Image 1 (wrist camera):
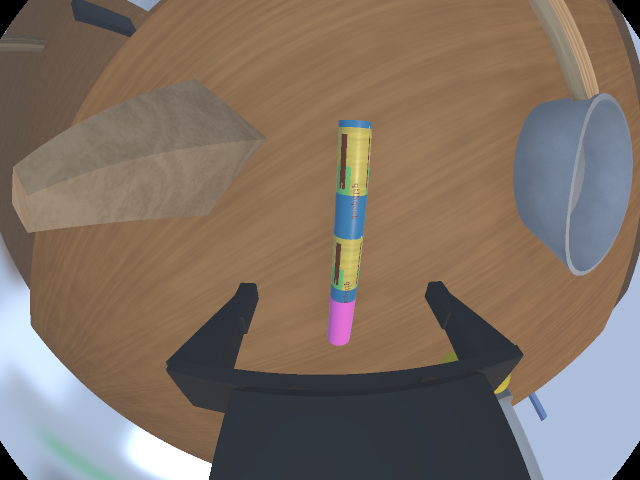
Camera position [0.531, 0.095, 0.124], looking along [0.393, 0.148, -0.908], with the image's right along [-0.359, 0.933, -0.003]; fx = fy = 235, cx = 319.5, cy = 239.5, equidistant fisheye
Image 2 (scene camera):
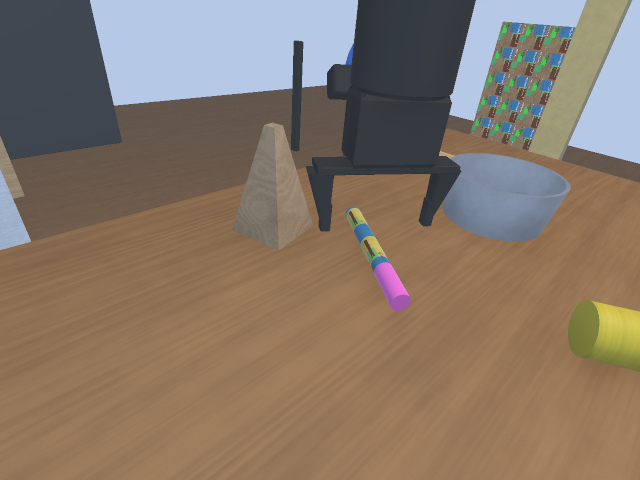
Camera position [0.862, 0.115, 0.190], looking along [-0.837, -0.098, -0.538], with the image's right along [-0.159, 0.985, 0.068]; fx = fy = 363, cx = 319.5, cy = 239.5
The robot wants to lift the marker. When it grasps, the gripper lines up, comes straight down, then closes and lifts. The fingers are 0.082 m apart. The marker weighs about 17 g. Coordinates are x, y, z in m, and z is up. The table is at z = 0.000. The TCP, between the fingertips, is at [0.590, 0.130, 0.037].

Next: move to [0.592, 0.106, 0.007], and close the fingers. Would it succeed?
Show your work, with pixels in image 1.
Open fingertips: [230, 250] and [371, 250]
Their height above the table: 0.007 m
Way in: clear.
The fingers overlap it by 0.009 m from their tips.
Width at the pads: 0.015 m
Once gripped, the pads press on it head-on.
Weight: about 17 g
Center of mass: [347, 253], 0.001 m horizontally from the middle of where it's gripped
The pads can hold that.
Answer: Yes.

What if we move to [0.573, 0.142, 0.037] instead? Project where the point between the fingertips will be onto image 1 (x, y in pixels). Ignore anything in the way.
[385, 270]

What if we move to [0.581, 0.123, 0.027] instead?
[337, 260]
